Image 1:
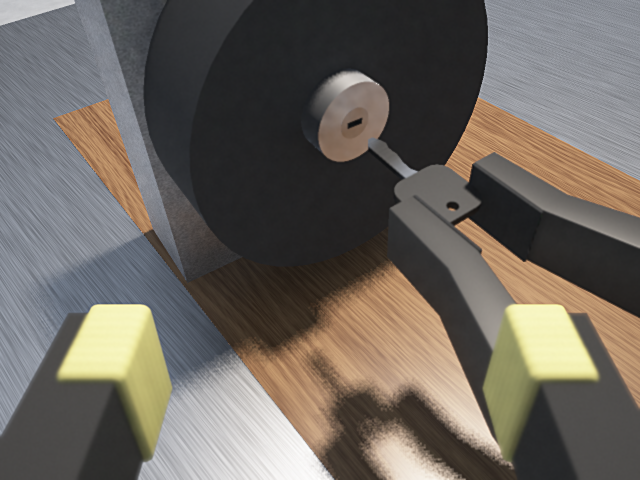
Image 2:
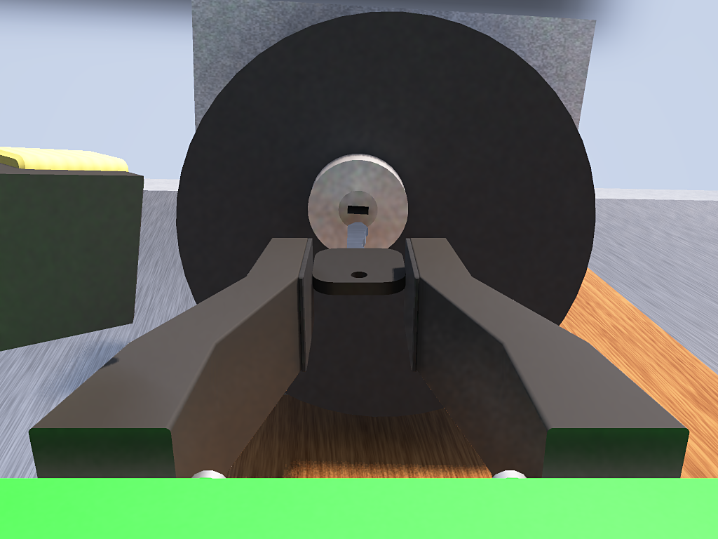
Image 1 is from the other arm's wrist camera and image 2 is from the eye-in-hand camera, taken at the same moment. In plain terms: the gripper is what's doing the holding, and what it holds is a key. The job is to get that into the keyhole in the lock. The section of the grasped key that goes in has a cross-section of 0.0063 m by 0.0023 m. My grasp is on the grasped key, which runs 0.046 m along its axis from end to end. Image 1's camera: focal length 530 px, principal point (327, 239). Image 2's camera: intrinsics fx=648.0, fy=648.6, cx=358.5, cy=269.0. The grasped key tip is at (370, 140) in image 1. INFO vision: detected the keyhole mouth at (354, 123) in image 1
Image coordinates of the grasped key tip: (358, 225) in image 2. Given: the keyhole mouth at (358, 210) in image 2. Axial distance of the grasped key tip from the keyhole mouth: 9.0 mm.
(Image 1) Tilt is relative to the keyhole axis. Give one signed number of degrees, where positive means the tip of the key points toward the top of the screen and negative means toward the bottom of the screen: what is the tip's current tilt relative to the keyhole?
2

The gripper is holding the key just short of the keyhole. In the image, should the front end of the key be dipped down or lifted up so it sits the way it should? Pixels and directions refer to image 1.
down

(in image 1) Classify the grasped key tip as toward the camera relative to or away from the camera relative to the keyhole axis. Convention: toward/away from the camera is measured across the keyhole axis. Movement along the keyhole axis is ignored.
Away

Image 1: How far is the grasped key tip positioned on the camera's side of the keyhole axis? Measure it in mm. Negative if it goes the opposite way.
-2.0

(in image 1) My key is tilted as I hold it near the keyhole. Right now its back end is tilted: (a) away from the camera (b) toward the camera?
a

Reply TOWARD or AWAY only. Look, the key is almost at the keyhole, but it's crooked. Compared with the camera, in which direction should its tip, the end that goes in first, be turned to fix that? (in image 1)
AWAY
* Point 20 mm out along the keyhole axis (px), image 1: (389, 150)
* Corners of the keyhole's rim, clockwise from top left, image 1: (347, 123), (362, 117), (362, 123), (347, 129)
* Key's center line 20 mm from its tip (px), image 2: (358, 249)
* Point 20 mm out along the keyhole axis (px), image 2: (358, 227)
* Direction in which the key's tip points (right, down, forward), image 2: [-0.01, -0.38, 0.92]
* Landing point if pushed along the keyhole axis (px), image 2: (358, 218)
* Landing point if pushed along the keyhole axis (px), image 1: (355, 129)

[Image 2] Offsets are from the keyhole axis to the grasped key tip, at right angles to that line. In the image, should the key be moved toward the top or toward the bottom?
Top

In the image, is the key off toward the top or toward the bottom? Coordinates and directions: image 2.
Bottom
